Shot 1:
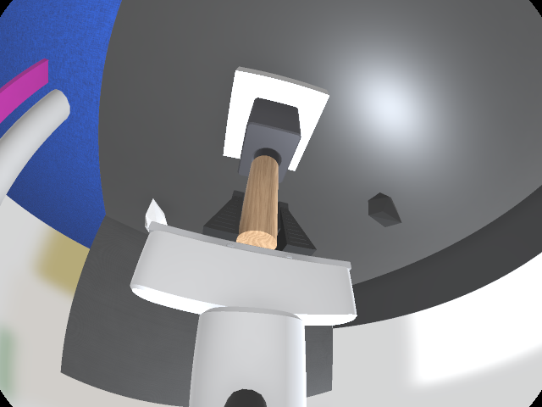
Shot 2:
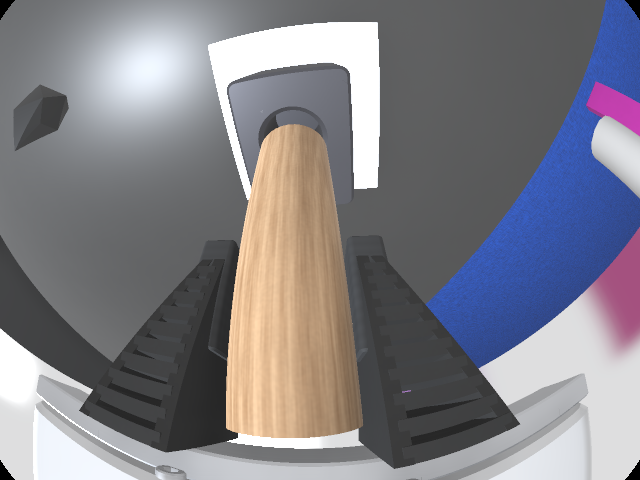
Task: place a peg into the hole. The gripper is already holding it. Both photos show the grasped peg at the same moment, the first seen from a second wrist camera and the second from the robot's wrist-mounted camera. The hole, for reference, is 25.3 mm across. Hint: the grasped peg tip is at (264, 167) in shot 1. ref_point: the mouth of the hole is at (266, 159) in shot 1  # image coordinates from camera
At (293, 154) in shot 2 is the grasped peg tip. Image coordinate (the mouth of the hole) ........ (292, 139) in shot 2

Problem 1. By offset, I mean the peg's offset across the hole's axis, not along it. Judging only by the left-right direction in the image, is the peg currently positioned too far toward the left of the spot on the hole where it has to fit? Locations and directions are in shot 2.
No
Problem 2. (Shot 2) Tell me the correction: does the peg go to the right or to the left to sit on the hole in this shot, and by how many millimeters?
To the left, 1 millimeter
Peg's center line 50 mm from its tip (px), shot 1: (260, 205)
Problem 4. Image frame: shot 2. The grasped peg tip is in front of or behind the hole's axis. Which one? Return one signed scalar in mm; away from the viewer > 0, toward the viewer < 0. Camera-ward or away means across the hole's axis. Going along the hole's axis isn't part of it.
1
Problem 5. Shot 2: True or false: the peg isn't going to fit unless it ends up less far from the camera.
True
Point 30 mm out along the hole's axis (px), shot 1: (263, 182)
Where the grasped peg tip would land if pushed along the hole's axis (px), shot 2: (295, 142)
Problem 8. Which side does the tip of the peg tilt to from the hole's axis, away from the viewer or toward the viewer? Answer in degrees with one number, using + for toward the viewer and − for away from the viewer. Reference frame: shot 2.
8
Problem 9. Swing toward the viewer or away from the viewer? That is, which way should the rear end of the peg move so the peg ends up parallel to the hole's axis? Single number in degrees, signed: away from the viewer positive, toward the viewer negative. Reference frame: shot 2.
-8
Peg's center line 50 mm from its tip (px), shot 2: (291, 272)
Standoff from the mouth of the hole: 13 mm
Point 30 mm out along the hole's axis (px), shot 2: (286, 172)
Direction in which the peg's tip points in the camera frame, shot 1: [0.04, -0.68, 0.73]
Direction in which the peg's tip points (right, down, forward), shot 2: [-0.06, -0.79, 0.61]
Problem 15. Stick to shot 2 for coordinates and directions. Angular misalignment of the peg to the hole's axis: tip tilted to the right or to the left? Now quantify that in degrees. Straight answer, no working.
Left, 4°
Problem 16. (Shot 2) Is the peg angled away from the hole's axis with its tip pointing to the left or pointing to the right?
Left
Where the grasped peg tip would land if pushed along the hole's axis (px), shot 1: (265, 158)
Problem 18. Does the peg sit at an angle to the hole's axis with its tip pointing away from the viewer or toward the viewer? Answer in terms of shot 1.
Away
